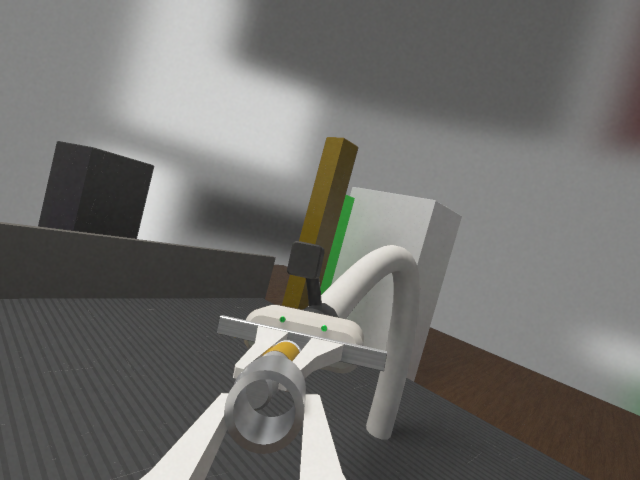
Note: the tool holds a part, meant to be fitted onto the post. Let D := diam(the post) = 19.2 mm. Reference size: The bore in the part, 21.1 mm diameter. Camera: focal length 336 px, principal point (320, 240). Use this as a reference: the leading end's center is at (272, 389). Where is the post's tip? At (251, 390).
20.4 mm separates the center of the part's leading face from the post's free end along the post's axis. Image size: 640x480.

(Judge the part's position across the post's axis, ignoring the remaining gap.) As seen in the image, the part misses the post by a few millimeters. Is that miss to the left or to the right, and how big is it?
To the right, 15.7 mm
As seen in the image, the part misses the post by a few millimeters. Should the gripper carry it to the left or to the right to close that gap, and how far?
To the left, 15.7 mm
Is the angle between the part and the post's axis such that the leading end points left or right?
Left
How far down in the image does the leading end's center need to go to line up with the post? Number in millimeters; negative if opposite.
7.8
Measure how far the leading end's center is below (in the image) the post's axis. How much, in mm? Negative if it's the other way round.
-7.8
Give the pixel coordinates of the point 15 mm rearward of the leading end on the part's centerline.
(267, 404)
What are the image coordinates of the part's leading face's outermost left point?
(238, 389)
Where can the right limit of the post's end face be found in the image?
(268, 391)
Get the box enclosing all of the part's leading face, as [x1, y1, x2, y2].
[238, 355, 305, 424]
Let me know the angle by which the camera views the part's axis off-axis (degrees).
19
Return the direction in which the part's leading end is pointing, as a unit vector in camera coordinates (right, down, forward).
[-0.01, 0.10, 1.00]
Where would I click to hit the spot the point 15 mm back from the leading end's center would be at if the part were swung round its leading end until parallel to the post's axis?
(260, 403)
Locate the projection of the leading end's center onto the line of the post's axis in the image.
(234, 407)
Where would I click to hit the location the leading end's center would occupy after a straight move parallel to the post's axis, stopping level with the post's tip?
(284, 374)
